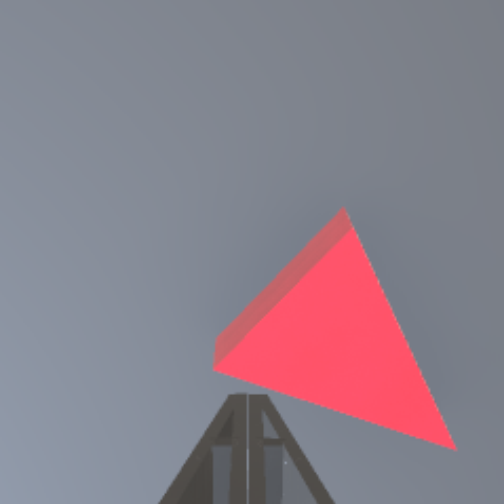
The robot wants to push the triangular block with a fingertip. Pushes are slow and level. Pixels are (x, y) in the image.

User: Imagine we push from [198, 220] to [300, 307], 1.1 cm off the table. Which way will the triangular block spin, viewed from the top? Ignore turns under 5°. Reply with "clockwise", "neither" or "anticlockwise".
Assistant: neither
